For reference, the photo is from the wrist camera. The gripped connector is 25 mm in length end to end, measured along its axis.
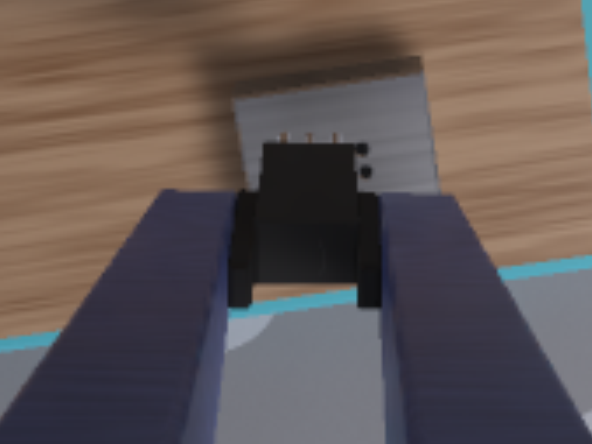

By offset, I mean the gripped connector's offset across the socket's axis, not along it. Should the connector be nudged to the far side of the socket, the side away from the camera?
Yes

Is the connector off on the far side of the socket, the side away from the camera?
No

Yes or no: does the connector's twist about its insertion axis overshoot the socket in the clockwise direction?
Yes

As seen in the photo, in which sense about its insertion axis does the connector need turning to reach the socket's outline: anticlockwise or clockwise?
anticlockwise

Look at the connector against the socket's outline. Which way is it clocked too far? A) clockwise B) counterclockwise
A

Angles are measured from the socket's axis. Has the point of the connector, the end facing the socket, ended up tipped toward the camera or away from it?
Toward the camera

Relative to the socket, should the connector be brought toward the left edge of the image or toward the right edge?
It should be brought toward the right edge.

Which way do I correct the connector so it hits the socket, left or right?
right
